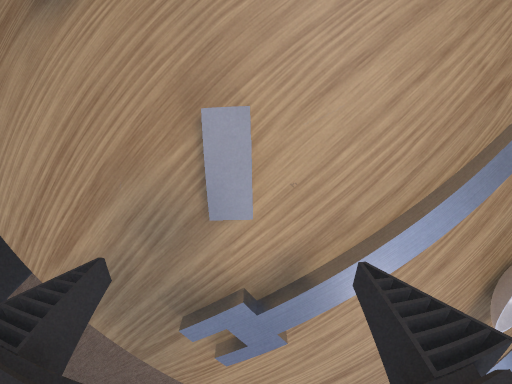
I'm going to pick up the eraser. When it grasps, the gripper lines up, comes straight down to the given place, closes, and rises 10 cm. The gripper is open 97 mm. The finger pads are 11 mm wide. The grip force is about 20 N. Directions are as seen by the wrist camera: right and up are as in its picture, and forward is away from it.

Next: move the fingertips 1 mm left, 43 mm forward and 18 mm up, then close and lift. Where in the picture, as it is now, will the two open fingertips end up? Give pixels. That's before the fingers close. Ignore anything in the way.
(144, 215) and (324, 216)

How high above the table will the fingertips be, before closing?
6 mm

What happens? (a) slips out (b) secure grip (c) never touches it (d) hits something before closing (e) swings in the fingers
b
